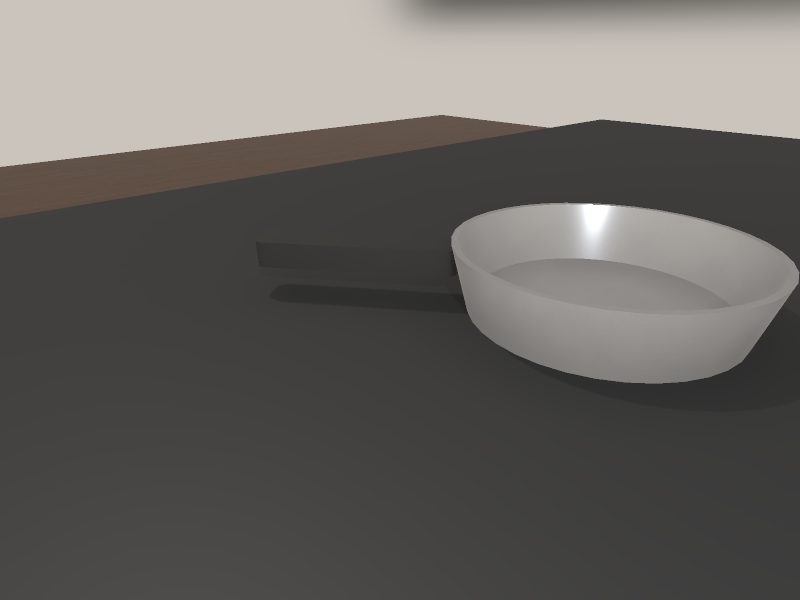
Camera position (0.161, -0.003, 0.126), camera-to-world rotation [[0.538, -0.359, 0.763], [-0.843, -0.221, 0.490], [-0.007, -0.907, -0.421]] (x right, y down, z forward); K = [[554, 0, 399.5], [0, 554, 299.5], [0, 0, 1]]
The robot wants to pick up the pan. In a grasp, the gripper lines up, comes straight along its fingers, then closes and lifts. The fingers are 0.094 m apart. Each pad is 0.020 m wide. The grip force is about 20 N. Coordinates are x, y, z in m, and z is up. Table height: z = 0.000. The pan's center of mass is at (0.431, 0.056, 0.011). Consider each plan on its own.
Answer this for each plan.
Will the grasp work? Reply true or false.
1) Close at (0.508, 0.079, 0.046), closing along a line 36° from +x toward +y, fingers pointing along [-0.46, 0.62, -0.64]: false
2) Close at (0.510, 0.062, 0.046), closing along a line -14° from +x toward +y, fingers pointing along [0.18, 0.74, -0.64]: false
